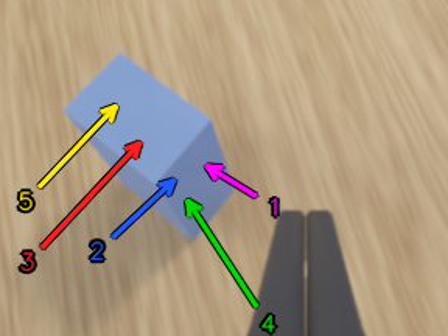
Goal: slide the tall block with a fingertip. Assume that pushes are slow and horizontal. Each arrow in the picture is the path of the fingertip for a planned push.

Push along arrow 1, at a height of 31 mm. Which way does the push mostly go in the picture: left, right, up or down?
left

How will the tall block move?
It slides, and turns counterclockwise by about 10° (seen from above).
